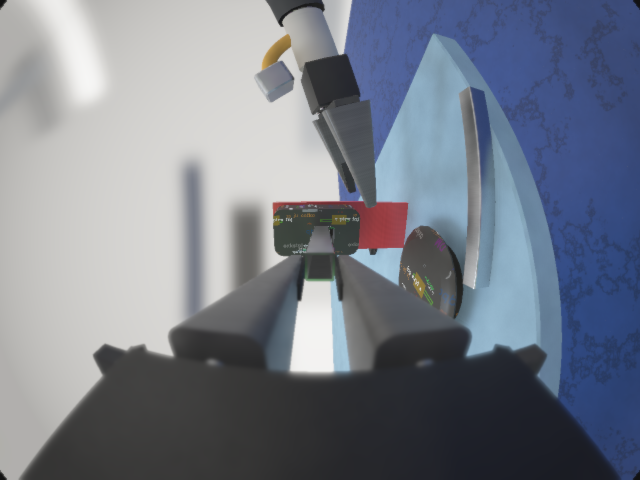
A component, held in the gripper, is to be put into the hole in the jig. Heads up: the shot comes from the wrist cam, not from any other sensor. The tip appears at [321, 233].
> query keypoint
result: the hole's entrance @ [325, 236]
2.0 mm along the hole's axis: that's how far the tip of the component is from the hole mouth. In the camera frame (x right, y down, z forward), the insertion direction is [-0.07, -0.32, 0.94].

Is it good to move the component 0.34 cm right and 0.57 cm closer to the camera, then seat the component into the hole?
Not yet. That move goes the wrong way. Swing the component's rear end 11 degrees farther from the camera, pivoting on its tip. Move the component 0.34 cm right and 0.57 cm farther from the camera. Then push it straight in.
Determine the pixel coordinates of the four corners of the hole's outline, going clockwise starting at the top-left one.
[318, 229], [333, 229], [332, 243], [318, 243]
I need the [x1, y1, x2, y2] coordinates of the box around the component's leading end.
[314, 226, 328, 240]
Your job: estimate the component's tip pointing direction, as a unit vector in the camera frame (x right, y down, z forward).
[0.01, -0.15, 0.99]
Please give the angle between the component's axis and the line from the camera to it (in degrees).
7
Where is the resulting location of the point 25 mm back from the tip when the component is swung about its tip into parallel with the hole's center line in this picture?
[323, 240]
